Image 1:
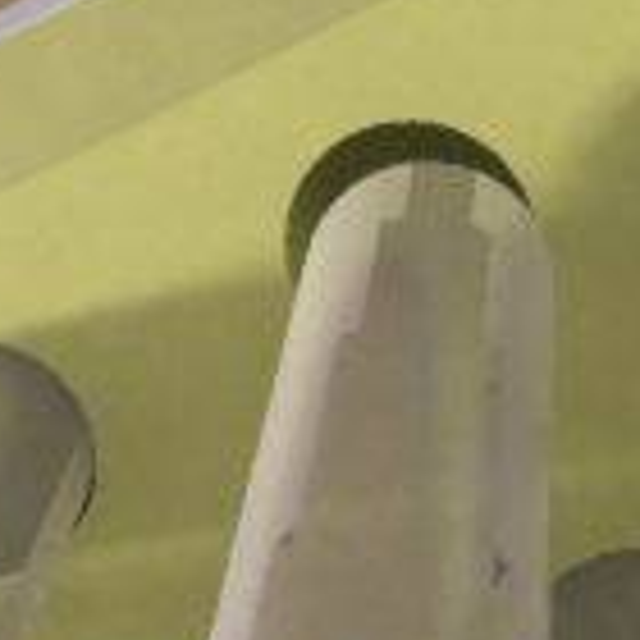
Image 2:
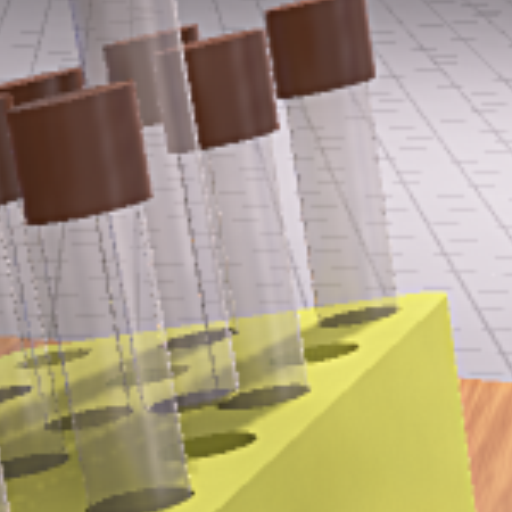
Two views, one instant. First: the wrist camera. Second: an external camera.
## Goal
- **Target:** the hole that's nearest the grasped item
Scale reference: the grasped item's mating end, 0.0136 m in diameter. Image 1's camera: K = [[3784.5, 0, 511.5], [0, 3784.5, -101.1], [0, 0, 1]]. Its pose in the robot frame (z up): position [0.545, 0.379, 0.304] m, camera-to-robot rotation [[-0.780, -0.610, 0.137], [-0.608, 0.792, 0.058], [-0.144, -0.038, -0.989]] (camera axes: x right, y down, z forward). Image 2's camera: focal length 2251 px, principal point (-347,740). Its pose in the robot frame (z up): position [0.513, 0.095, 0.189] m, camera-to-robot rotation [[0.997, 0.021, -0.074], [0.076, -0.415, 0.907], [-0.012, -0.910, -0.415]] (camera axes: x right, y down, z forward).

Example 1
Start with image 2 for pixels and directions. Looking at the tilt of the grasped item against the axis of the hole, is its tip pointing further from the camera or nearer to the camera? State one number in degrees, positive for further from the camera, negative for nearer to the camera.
1

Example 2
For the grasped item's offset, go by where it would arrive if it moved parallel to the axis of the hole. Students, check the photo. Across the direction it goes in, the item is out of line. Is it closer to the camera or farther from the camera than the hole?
Closer

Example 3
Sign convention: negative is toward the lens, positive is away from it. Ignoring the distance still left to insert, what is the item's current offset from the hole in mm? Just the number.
-1
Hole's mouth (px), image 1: (410,243)
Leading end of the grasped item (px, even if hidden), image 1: (429,277)
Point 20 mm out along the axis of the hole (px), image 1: (388,351)
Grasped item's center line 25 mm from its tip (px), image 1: (409,424)
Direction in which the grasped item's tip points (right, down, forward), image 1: [0.02, -0.18, 0.98]
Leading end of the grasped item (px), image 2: (190,401)
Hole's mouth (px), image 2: (205,446)
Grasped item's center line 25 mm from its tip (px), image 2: (160,226)
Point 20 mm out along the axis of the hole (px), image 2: (183,308)
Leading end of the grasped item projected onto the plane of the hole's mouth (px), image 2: (198,448)
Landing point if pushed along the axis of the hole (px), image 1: (436,242)
